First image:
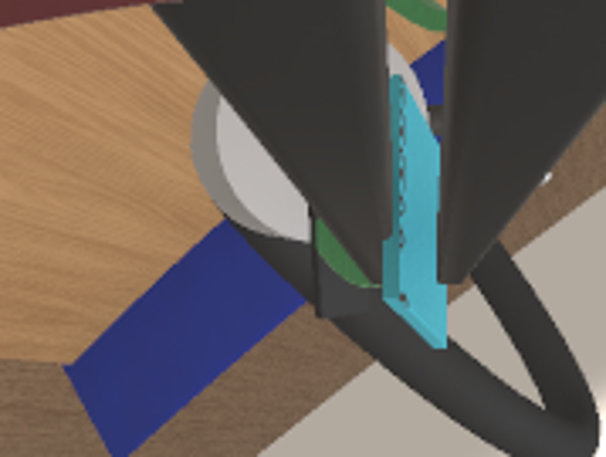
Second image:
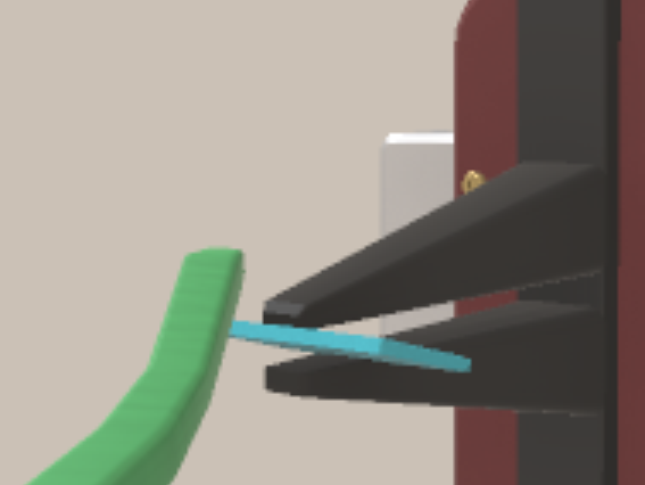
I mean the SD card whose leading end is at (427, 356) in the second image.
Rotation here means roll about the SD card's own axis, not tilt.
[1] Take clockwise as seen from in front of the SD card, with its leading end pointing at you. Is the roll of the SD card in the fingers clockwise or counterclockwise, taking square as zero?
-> clockwise
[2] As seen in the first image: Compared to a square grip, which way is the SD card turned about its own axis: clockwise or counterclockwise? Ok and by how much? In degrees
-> counterclockwise, 16°
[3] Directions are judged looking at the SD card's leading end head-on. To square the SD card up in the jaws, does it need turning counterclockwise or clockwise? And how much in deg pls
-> counterclockwise, 16°
